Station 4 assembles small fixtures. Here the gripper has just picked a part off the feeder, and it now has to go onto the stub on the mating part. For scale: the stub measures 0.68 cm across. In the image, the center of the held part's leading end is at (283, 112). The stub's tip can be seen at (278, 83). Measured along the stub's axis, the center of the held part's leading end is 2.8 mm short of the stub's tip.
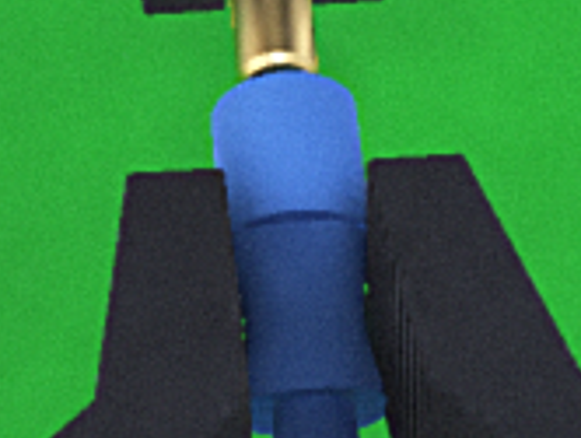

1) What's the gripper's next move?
It's lined up and straight, so guide it straight on.
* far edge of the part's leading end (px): (287, 151)
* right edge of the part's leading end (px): (355, 104)
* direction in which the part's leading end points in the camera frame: [-0.05, -0.87, 0.49]
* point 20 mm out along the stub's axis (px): (299, 299)
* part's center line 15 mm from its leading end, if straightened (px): (299, 274)
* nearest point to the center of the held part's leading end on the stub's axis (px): (281, 112)
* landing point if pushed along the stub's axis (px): (280, 83)
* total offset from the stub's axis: 0 mm
